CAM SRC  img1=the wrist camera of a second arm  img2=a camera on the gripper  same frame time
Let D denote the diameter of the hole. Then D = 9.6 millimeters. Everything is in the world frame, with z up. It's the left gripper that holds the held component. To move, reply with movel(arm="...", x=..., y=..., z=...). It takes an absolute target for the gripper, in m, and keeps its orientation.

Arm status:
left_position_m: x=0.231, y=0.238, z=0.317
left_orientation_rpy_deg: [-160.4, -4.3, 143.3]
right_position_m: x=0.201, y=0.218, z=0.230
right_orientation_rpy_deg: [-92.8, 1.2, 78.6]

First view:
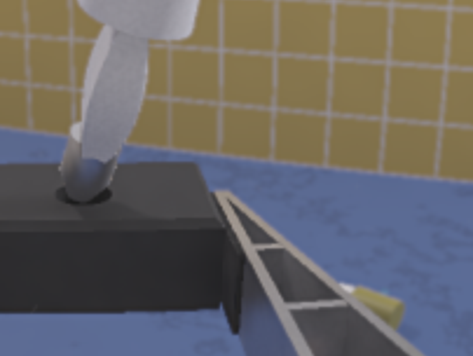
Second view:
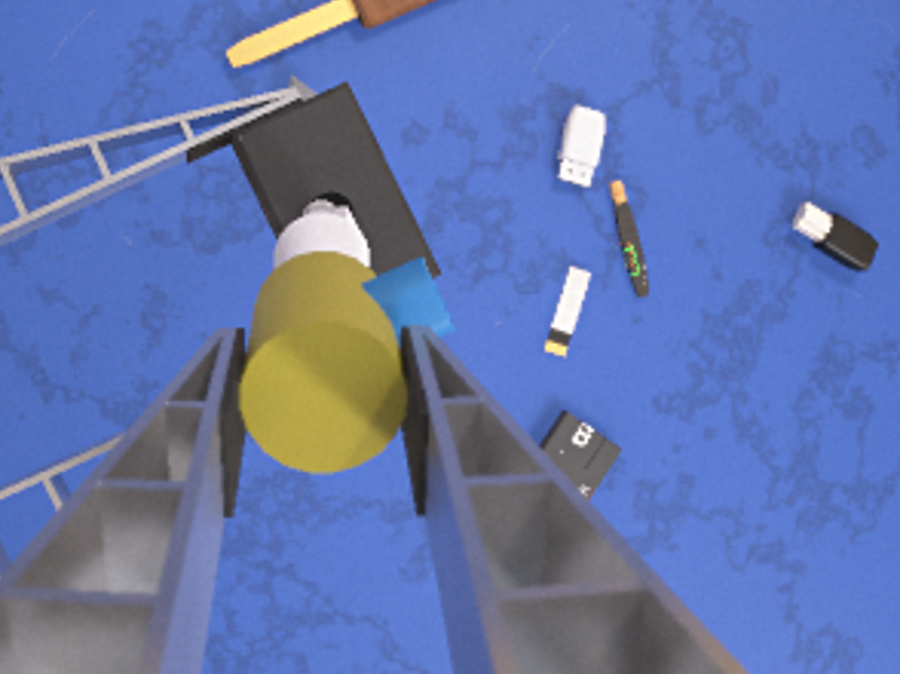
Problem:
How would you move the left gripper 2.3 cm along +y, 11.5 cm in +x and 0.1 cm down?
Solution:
movel(arm="left", x=0.346, y=0.261, z=0.316)
